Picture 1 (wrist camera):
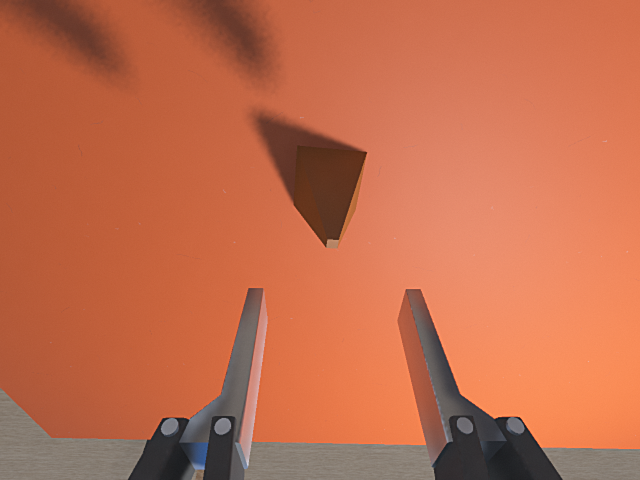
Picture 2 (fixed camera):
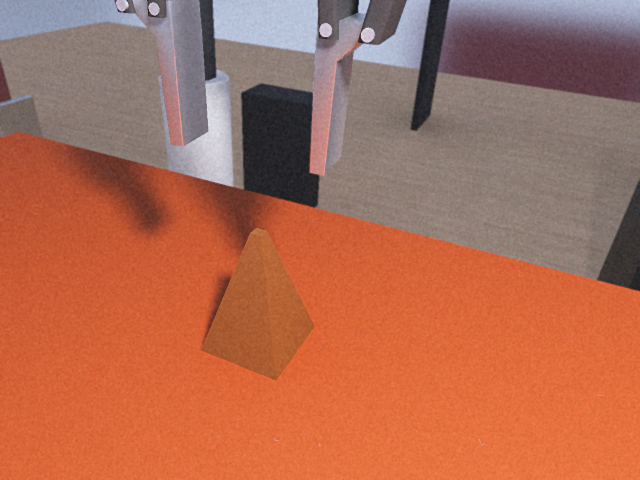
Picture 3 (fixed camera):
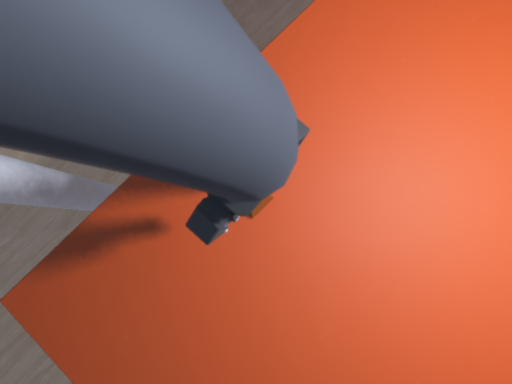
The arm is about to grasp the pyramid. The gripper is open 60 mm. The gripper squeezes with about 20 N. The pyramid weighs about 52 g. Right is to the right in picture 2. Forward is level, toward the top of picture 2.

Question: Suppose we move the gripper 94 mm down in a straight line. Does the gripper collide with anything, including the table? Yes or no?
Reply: No
